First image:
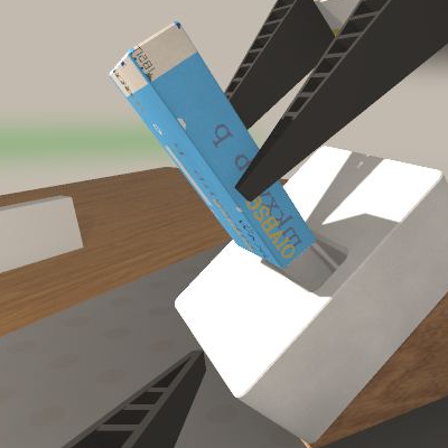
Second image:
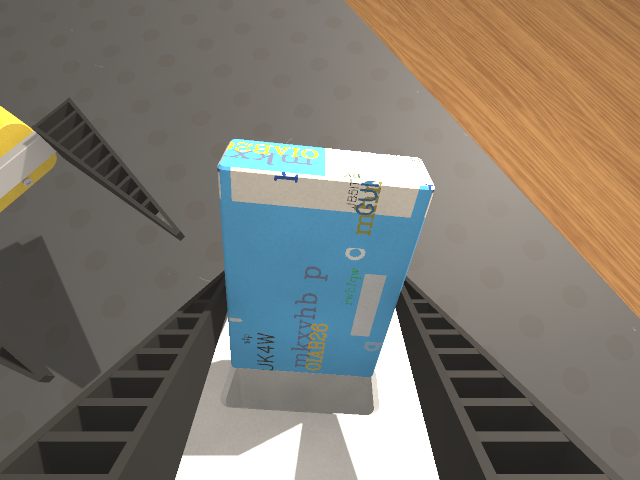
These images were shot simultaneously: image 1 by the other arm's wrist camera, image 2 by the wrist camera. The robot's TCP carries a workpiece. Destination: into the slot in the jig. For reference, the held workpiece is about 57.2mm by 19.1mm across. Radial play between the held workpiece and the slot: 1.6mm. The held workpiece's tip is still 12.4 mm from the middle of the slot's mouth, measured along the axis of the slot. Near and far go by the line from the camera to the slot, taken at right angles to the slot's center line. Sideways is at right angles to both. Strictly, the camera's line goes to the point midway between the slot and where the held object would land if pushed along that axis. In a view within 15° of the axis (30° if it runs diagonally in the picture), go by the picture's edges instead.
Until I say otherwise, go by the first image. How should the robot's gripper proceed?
Swing the workpiece's rear end 8° left and 6° toward the camera, pivoting on its tip. Roll it 3° clockwise, as seen from its rear end. Move the workpiece 0.006 m right. Then push it straight in.
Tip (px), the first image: [273, 243]
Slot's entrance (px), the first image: [298, 252]
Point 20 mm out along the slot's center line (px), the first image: [272, 224]
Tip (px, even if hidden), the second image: [303, 353]
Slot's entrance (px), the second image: [301, 384]
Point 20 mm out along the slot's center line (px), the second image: [301, 349]
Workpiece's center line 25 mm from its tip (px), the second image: [308, 313]
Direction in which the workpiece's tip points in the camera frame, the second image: [-0.10, 0.79, 0.60]
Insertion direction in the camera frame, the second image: [-0.02, 0.88, 0.47]
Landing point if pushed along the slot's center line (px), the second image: [303, 374]
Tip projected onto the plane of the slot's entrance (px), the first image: [290, 260]
